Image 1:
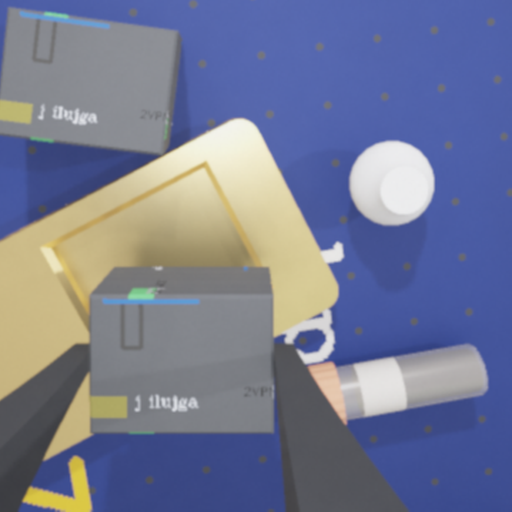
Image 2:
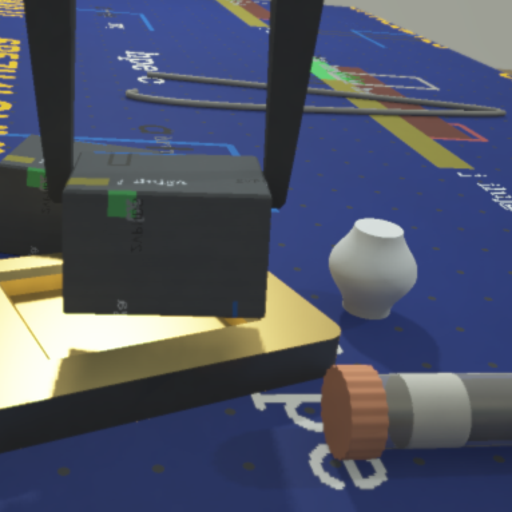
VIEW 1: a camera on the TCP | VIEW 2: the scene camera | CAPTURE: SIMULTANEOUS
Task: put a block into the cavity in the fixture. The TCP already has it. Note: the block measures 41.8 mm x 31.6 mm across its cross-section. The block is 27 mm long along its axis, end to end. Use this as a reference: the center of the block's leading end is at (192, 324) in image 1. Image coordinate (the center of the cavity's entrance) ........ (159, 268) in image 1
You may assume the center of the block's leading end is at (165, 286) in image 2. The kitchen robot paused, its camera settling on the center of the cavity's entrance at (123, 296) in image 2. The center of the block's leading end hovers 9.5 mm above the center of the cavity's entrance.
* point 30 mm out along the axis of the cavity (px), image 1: (149, 306)
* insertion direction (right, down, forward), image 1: [-0.07, -0.07, 1.00]
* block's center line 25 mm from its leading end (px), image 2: (168, 179)
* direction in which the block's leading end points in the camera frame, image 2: [-0.04, 0.98, 0.20]
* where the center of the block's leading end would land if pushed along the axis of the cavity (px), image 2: (161, 325)
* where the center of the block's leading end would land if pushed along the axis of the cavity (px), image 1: (192, 311)
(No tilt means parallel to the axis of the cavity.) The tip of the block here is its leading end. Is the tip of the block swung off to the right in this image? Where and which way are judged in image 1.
Yes.
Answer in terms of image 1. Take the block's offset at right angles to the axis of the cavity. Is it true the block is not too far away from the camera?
No
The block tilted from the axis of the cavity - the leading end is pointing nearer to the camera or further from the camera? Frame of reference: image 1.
further
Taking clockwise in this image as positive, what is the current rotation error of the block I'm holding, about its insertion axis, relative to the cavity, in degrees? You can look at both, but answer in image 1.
+28°
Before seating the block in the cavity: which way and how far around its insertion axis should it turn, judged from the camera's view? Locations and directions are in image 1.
counterclockwise 28°
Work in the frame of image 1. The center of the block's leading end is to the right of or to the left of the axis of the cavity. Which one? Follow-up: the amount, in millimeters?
right, 11 mm
